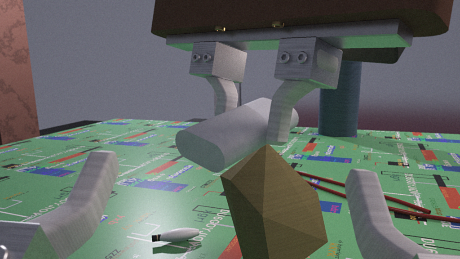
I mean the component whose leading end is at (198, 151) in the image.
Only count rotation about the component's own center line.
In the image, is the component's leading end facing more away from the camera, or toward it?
toward
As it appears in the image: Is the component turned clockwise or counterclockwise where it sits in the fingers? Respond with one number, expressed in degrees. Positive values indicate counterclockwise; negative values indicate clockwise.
-14
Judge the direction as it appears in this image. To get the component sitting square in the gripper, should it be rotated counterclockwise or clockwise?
counterclockwise
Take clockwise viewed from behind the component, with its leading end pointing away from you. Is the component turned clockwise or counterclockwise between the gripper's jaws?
counterclockwise
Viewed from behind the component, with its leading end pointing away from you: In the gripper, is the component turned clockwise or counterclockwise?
counterclockwise
